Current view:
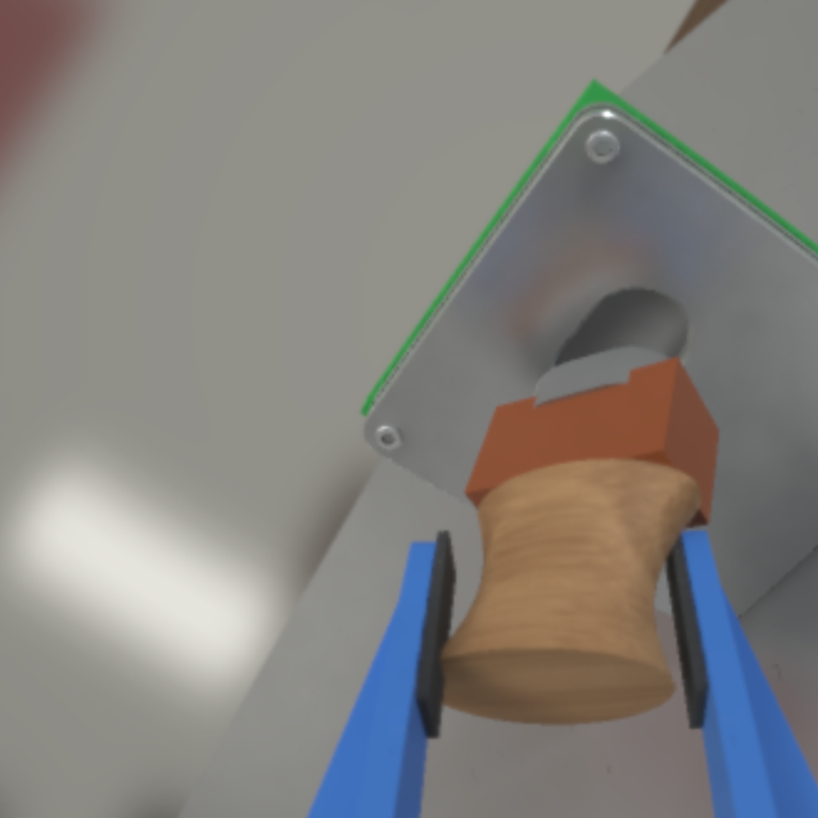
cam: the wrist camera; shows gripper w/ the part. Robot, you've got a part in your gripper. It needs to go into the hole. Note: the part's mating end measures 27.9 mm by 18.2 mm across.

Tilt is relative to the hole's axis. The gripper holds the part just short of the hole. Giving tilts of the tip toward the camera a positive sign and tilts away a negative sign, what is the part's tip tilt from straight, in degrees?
+12°
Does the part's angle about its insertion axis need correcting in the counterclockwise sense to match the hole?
Yes.
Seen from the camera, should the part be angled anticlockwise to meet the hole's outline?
Yes
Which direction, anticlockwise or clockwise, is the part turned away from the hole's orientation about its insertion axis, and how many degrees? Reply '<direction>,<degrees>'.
clockwise,27
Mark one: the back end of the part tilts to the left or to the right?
left
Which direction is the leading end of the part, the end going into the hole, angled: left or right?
right
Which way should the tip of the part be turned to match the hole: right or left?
Left
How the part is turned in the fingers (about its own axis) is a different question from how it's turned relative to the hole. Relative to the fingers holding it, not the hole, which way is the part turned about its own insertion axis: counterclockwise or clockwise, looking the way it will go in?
Counterclockwise
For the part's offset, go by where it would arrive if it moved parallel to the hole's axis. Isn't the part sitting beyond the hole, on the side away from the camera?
Yes
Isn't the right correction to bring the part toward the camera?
Yes
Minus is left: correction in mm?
2 mm
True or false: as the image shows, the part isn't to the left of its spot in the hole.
False
